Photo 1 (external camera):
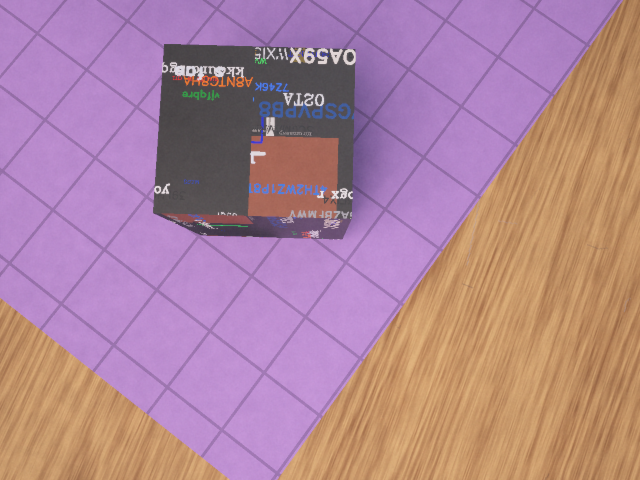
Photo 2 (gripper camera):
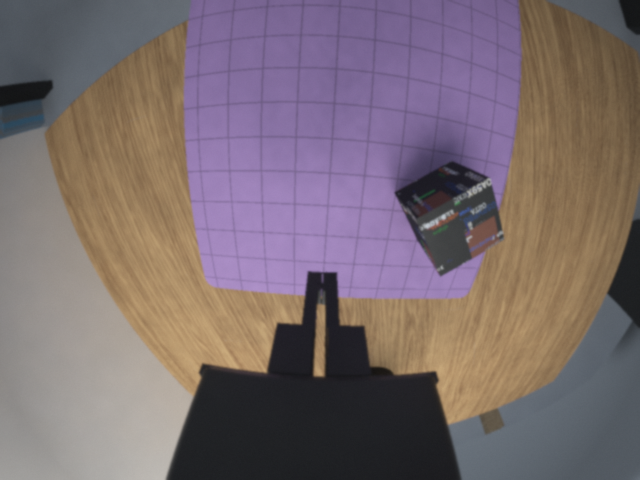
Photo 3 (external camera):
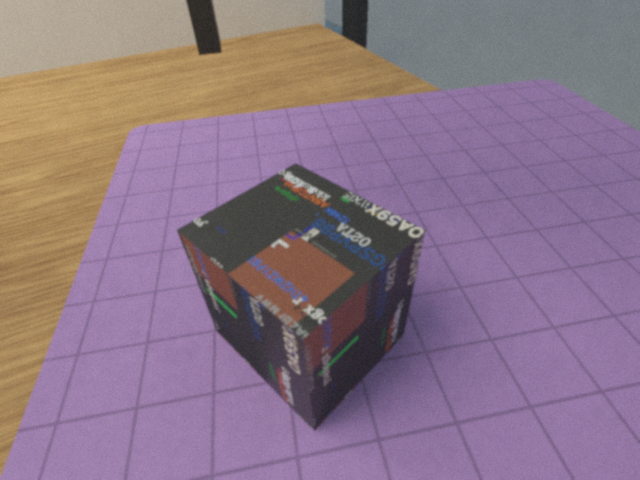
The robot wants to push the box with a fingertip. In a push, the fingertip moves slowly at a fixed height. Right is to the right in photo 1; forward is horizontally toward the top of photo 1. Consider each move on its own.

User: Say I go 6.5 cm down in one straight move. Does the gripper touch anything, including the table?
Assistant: No.

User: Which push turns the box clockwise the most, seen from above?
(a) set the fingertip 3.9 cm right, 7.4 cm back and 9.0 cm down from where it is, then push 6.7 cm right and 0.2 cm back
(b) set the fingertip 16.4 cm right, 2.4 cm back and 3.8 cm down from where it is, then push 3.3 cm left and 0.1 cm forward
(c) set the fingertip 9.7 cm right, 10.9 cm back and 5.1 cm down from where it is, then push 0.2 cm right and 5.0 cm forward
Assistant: (c)

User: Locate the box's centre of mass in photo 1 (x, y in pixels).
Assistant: [266, 156]
